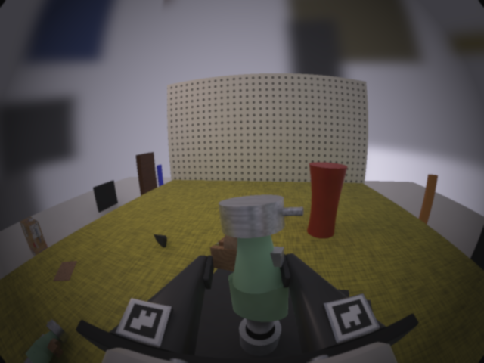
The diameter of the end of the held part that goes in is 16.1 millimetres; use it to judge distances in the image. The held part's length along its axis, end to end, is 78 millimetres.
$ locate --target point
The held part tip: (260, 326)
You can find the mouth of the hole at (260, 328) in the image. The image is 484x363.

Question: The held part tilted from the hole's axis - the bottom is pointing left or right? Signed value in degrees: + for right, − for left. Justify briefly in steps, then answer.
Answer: Bottom at (260, 326)
50 mm back along its center line: (255, 257)
If it were straight, that would be at (265, 267)
The difference has a component of 10.7 px left
At about 2.21 px/mm, that's 10.7 / 2.21 = 4.8 mm
Its tail end leans asin(4.8 / 50) = 6° that way, so its bottom points right
=> 6

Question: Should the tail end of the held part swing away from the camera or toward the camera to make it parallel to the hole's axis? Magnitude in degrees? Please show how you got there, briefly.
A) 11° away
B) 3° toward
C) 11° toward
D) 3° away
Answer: If it were straight, the held part would be seen about 31° from end-on
It's seen about 42° from end-on
Its tail end leans 42 - 31 = 11° away from the camera, so its bottom points toward the camera
=> C

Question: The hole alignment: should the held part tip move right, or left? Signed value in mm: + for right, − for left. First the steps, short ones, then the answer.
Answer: Bottom at (260, 326), hole at (260, 328)
Gap along the axis ≈ 1.4 mm
Pushed straight in, it lands at (260, 327)
Its miss has a component of 0.3 px right
Scale that way ≈ 1.68 px/mm
Offset = 0.3 / 1.68 = 0.2 mm
=> -0.2

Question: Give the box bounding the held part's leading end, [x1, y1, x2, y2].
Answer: [250, 319, 271, 334]

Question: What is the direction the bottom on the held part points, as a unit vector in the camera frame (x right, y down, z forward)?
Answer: [0.09, 0.99, 0.05]

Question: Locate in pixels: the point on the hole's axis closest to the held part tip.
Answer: (260, 327)
